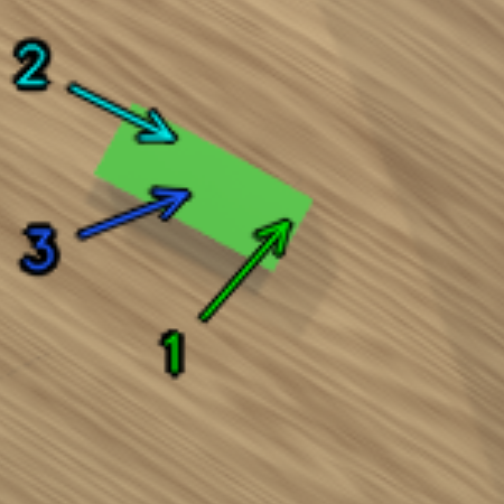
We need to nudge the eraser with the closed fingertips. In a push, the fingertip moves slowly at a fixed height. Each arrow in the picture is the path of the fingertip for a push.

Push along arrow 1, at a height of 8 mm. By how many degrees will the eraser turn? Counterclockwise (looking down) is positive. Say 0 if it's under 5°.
34
